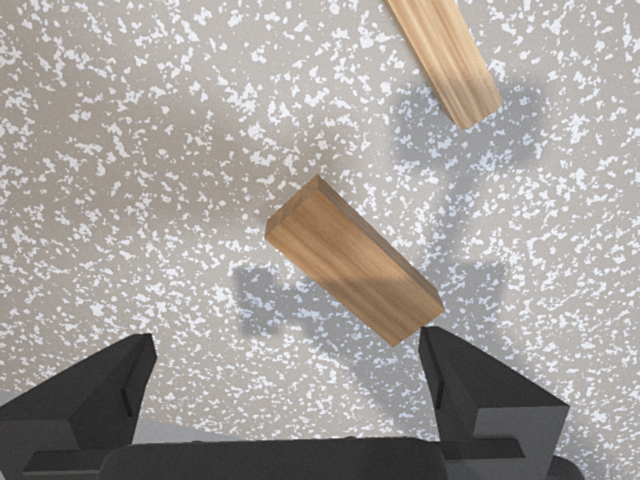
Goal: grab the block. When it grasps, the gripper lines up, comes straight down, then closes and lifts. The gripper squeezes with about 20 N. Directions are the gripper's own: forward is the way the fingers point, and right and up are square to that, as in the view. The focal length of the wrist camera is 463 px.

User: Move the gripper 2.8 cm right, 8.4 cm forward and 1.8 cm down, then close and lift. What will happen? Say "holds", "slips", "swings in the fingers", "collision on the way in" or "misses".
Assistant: holds
